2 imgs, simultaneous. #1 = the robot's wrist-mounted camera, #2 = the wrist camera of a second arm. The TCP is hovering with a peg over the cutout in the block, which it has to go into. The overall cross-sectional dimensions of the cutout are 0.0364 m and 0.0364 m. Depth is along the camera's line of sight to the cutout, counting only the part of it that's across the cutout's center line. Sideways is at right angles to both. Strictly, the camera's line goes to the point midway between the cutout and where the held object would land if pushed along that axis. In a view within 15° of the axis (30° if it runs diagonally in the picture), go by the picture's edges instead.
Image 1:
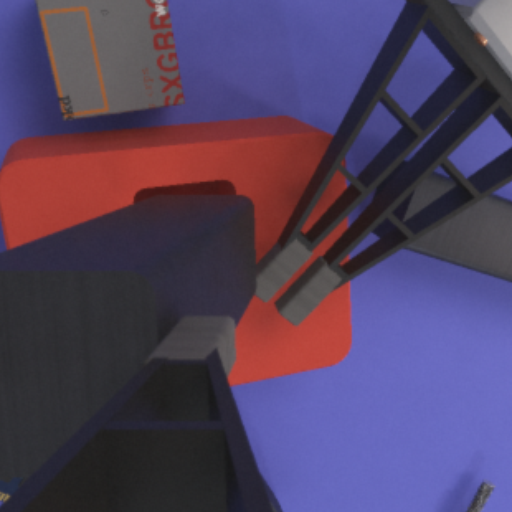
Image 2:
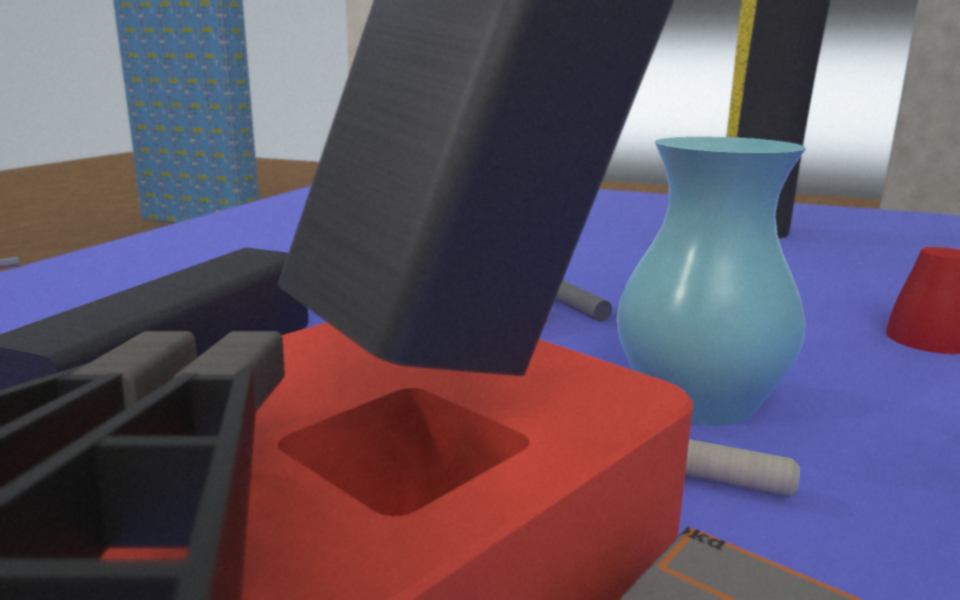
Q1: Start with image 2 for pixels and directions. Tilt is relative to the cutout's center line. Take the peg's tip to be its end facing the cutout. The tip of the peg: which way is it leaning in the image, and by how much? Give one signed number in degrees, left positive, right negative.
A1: 21°
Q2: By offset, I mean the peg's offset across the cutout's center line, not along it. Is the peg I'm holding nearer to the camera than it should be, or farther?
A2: It's nearer than it should be.
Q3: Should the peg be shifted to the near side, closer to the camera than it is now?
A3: No
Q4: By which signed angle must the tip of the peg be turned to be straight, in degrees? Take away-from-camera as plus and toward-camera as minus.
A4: +6°
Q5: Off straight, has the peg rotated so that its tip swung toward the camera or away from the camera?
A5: Toward the camera
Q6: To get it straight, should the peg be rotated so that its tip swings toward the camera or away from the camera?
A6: Away from the camera
